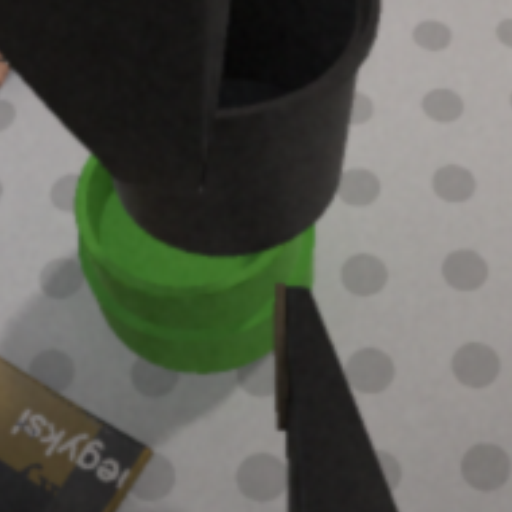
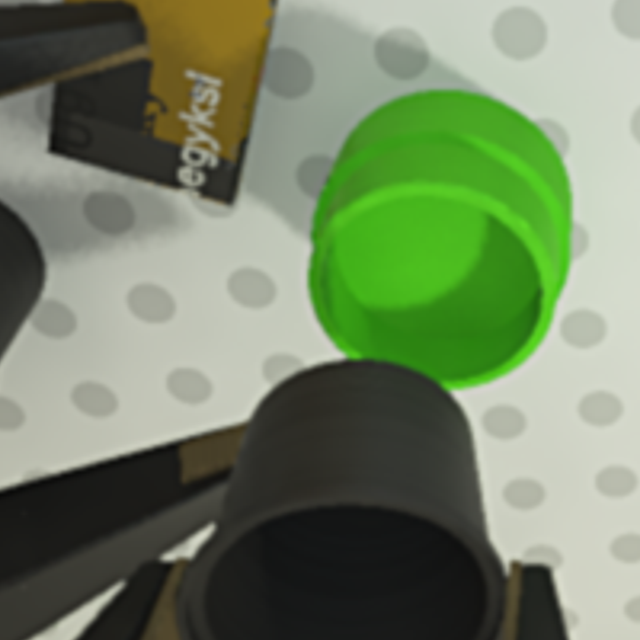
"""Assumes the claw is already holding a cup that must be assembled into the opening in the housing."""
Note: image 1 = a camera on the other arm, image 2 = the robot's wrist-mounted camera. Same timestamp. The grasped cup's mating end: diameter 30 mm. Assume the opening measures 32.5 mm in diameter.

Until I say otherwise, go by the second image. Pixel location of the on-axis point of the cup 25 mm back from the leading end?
[349, 593]

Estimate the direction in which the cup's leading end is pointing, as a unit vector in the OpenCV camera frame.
[-0.12, -0.52, 0.84]

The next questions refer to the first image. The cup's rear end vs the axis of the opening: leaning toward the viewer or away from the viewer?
Away

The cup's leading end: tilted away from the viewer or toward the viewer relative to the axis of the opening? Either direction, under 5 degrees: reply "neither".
Toward

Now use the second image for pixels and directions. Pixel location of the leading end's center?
[360, 450]

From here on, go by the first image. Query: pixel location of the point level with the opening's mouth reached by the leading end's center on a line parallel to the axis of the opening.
[238, 242]

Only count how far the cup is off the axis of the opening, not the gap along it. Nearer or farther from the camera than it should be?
nearer

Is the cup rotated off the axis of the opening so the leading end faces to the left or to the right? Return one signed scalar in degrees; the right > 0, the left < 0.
-2

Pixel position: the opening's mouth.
[187, 193]

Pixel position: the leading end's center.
[227, 161]

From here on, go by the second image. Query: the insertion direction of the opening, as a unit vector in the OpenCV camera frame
[0.00, -0.53, 0.85]

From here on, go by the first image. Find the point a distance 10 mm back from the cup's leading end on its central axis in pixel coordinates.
[223, 109]

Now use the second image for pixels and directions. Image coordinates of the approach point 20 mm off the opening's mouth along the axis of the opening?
[414, 376]

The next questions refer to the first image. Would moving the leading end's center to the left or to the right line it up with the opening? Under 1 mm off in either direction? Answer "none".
Left

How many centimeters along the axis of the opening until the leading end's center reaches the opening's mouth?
2.3 cm

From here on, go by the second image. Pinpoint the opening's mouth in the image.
[432, 294]

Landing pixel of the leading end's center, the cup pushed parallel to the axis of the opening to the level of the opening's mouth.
[387, 347]

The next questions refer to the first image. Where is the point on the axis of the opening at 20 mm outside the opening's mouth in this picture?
[171, 121]
